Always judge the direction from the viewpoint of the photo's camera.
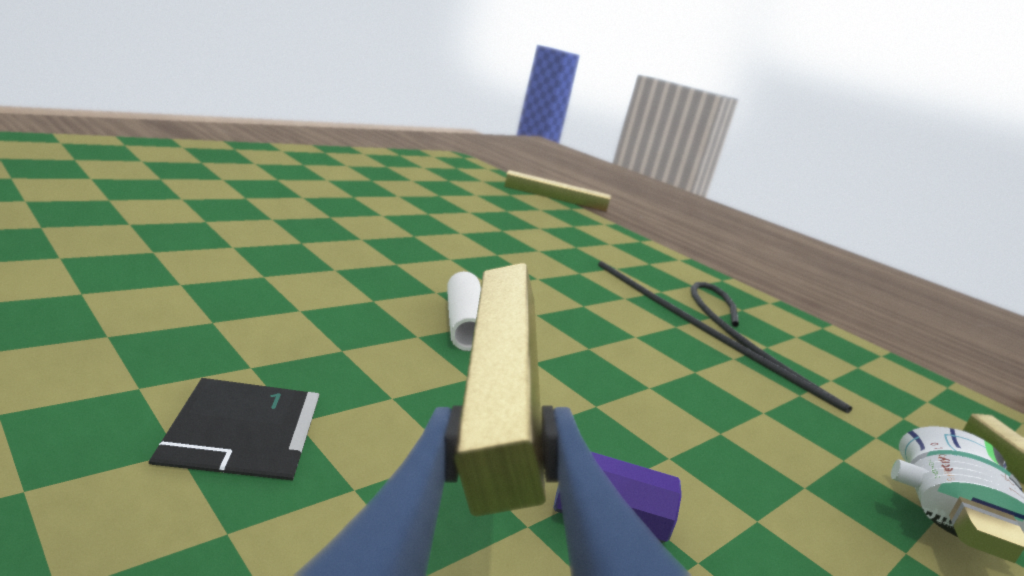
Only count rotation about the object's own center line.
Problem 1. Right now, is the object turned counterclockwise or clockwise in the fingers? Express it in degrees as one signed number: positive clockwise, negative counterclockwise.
-12

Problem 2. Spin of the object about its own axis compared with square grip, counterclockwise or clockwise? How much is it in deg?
Counterclockwise, 12°
